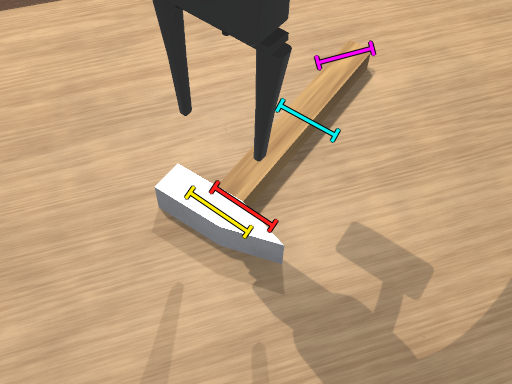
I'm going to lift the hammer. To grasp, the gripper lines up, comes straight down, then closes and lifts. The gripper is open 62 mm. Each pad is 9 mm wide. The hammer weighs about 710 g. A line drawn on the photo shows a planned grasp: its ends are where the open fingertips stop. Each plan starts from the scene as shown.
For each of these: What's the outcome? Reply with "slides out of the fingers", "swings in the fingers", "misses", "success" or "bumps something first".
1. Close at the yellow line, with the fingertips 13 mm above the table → bumps something first
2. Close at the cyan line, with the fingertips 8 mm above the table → swings in the fingers
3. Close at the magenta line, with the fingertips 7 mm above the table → slides out of the fingers
